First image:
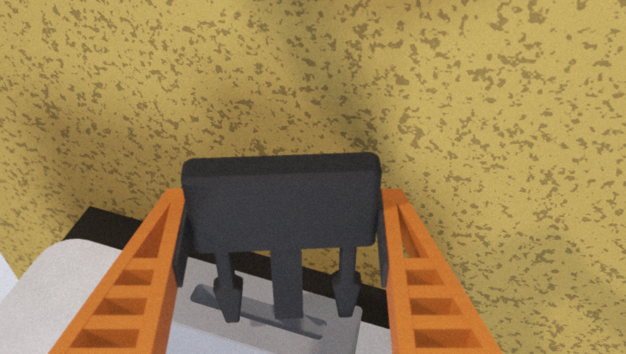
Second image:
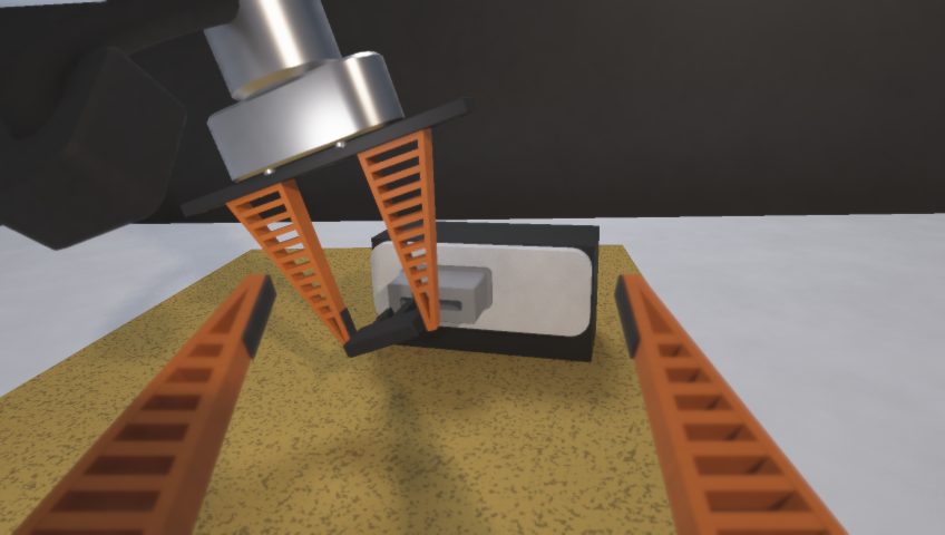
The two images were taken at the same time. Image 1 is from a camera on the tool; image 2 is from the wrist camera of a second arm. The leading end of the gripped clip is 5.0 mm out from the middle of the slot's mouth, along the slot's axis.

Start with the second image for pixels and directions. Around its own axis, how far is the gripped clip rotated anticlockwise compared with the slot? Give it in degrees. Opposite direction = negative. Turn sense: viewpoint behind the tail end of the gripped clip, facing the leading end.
21

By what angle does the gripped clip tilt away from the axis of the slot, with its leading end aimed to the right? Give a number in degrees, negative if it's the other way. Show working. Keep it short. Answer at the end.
Leading end at (411, 304)
30 mm back along its center line: (390, 328)
If it were straight, that would be at (387, 328)
The difference has a component of 3.1 px to the right
At about 2.07 px/mm, that's 3.1 / 2.07 = 1.5 mm
Its tail end leans asin(1.5 / 30) = 3° that way, so its leading end points to the left
Answer: -3

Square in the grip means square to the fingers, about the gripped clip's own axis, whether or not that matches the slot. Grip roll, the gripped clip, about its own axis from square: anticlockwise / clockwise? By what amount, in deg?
3 degrees anticlockwise
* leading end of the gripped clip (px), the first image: (289, 312)
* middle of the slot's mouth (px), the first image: (257, 310)
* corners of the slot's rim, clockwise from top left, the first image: (198, 282), (328, 321), (321, 341), (188, 300)
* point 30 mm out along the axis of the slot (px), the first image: (255, 224)
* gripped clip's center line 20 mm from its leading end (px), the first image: (286, 254)
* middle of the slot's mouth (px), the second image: (430, 303)
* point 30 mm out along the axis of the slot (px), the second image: (408, 327)
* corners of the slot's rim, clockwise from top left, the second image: (400, 296), (461, 300), (462, 311), (400, 306)
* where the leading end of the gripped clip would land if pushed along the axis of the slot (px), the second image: (415, 300)
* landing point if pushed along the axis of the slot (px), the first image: (288, 325)

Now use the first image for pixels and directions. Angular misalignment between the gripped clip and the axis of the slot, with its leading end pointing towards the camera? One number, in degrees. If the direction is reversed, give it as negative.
1
